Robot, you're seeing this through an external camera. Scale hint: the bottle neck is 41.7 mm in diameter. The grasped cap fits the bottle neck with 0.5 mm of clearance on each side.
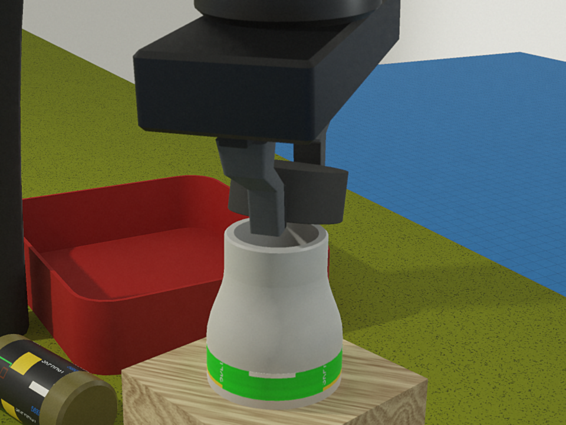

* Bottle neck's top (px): [276, 232]
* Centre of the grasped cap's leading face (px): [285, 214]
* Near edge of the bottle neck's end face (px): [275, 250]
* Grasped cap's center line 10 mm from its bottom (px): [288, 189]
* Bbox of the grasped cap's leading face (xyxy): [227, 205, 342, 224]
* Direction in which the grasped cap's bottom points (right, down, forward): [-0.11, 0.99, 0.12]
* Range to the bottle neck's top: 37.2 cm
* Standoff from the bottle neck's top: 7 mm
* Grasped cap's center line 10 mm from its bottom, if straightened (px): [285, 190]
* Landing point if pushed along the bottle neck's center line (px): [284, 232]

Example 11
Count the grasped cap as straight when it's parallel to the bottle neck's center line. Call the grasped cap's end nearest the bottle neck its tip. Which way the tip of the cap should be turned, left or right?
It should be turned to the right.

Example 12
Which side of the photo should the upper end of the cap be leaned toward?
The left.

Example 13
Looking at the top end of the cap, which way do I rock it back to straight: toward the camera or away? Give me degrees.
Toward the camera, 12°
